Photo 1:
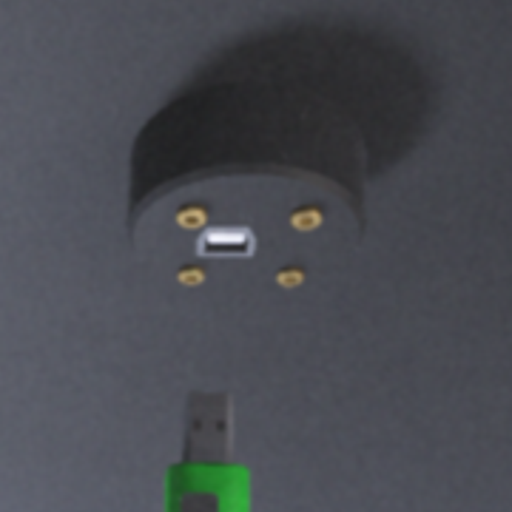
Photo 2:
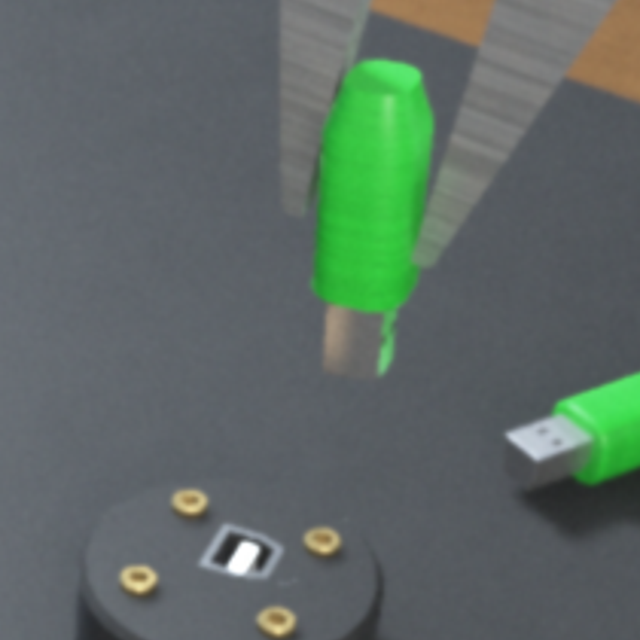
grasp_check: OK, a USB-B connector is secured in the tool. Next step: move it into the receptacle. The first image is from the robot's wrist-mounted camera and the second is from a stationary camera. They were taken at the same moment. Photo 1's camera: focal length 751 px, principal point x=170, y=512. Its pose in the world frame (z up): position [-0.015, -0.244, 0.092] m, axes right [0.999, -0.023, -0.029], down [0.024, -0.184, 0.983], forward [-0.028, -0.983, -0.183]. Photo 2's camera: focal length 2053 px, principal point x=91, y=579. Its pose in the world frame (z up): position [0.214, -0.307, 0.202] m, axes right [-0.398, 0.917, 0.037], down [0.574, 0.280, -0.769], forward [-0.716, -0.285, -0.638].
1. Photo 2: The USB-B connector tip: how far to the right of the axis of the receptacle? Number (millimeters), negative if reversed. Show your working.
Tip at x=358, y=364, receptacle at x=243, y=553
Gap along the axis ≈ 34.7 mm
Pushed straight in, it lands at x=330, y=565
Its miss has a component of 87.2 px to the right
Scale that way ≈ 6.95 px/mm
Offset = 87.2 / 6.95 = 12.5 mm
=> 12.5

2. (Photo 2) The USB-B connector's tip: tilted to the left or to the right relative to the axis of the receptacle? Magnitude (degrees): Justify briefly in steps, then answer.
Tip at x=358, y=364
30 mm back along its center line: x=375, y=159
If it were straight, that would be at x=387, y=162
The difference has a component of 12.9 px to the left
At about 8.11 px/mm, that's 12.9 / 8.11 = 1.6 mm
Its tail end leans asin(1.6 / 30) = 3° that way, so its tip points to the right
=> Right, 3 degrees

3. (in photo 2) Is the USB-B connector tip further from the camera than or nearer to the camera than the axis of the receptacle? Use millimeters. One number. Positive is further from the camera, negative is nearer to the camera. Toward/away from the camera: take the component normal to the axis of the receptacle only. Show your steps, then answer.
Photo 2: tip at x=358, y=364, receptacle at x=243, y=553
Photo 1: tip at x=208, y=396, receptacle at x=226, y=242
Let g be the gap along the axis, d the offset away from photo 2's camera, and s the offset to the right in photo 2
s ≈ 12.5 mm
In photo 2 it looks 26.7 mm out along the axis: 0.78 g + 0.62 d - 0.02 s = 26.7
In photo 1 it looks -2.4 mm across the axis (right is positive): -0.98 d - 0.22 s = -2.4
Solving: g = 34.8 mm, d = -0.4 mm
=> -0.4

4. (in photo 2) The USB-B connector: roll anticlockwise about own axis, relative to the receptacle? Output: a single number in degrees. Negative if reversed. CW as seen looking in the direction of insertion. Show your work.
Across its tip, its midline runs from x=332, y=358 to x=385, y=370
Matched to the receptacle, that would run from x=332, y=359 to x=385, y=370
So it's rolled about 1° clockwise
=> -1
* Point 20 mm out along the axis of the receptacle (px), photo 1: x=224, y=342
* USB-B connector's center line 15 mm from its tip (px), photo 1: x=206, y=487
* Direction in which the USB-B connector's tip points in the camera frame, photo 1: [0.03, -0.99, 0.13]
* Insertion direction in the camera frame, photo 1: [0.03, -0.98, 0.18]
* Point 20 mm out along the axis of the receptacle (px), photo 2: x=255, y=441
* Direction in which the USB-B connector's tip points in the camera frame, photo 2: [0.01, 0.78, 0.62]
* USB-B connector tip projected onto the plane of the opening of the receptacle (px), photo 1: x=212, y=203

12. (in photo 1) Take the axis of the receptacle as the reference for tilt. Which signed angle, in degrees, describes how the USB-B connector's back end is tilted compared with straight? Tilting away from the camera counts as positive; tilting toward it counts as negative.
+3°

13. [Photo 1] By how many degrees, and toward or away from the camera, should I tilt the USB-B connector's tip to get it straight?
3 degrees, away from the camera.
